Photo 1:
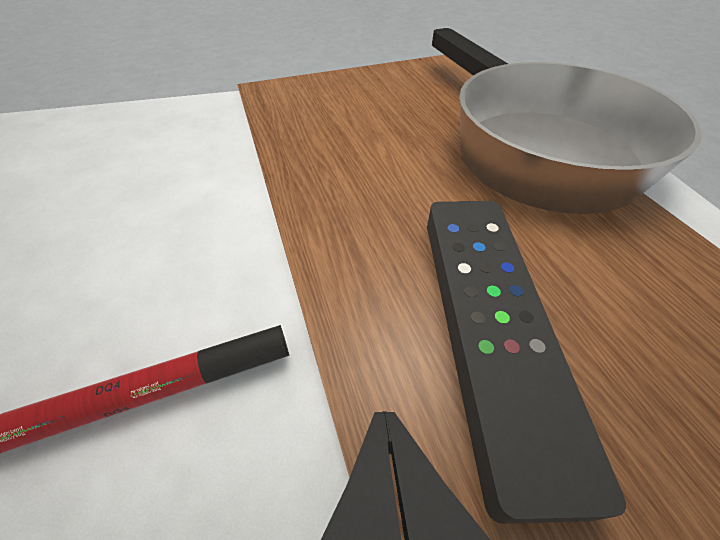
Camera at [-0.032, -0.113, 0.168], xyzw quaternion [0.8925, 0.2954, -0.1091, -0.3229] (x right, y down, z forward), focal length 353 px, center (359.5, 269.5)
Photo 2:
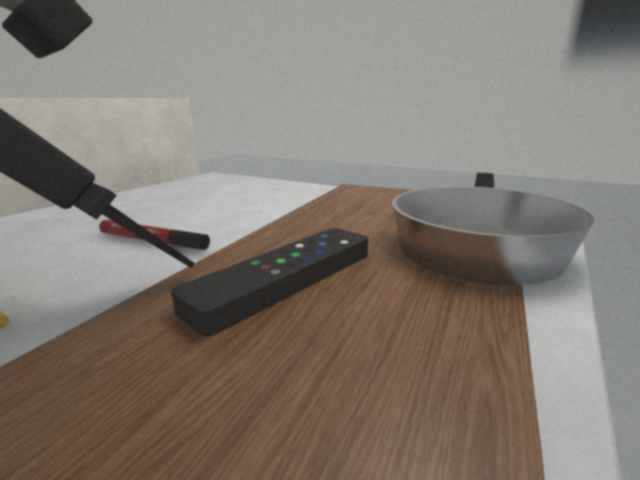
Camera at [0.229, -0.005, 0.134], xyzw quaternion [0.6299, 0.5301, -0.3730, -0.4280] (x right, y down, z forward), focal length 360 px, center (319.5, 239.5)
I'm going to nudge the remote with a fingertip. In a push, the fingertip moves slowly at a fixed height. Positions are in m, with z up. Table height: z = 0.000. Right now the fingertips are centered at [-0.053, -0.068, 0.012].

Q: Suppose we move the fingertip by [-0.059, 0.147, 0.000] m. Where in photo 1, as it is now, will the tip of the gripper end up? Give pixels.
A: [431, 191]

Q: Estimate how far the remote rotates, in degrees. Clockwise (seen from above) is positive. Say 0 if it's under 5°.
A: 0
